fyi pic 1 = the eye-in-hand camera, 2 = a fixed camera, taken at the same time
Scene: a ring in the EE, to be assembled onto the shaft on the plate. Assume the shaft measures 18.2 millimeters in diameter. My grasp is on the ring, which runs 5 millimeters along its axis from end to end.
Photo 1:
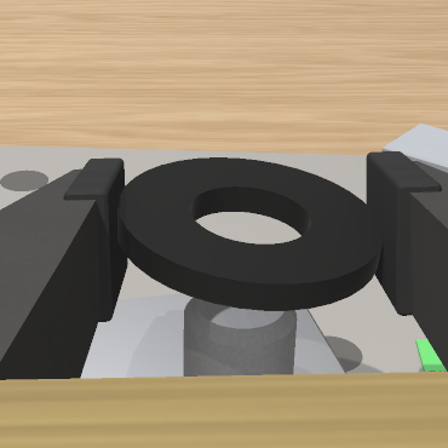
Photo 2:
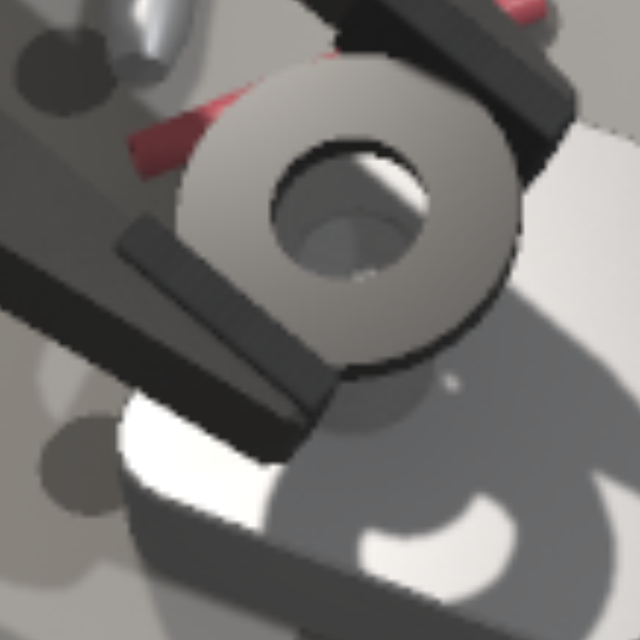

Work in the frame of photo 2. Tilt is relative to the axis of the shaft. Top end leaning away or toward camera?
toward

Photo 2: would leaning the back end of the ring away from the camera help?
yes

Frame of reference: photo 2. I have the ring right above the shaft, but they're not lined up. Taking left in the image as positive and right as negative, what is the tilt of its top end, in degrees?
3°

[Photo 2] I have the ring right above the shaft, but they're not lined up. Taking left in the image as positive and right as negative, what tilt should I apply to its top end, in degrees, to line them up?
-3°

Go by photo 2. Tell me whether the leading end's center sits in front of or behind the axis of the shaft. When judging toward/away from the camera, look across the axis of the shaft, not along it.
in front

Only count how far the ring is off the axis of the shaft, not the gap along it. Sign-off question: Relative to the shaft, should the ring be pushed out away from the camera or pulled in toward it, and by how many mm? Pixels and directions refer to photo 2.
Out away from the camera, 0.9 mm
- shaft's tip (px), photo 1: (240, 303)
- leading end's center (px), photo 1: (246, 239)
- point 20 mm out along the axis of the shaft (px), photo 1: (245, 192)
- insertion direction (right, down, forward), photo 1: [-0.01, 0.90, 0.44]
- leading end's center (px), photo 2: (352, 224)
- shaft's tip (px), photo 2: (354, 266)
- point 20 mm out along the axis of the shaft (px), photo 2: (347, 180)
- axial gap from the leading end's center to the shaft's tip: 11.4 mm
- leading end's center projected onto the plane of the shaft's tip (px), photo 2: (356, 272)
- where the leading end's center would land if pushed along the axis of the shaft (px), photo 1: (244, 301)
